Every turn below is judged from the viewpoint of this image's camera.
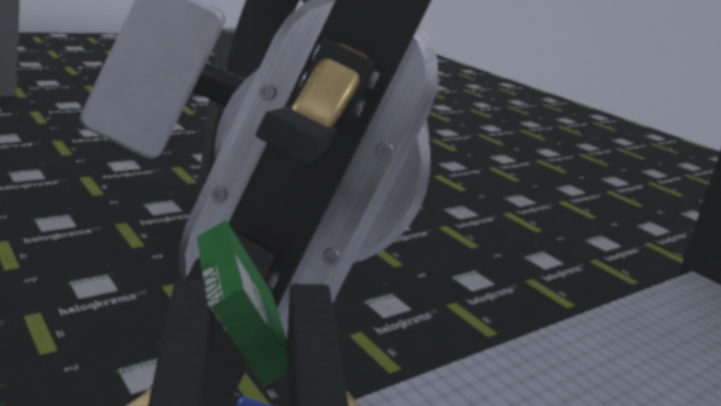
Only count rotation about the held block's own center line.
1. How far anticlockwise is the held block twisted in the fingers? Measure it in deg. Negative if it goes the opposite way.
29.3
